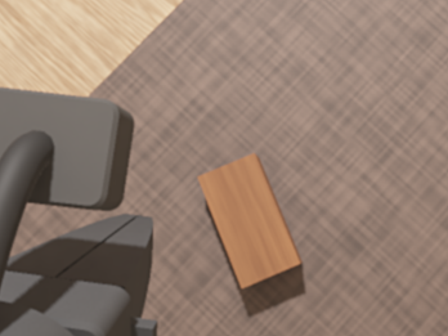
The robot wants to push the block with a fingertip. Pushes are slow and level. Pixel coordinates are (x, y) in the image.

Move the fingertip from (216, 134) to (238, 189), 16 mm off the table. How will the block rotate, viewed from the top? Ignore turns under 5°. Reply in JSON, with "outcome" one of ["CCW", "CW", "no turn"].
{"outcome": "no turn"}
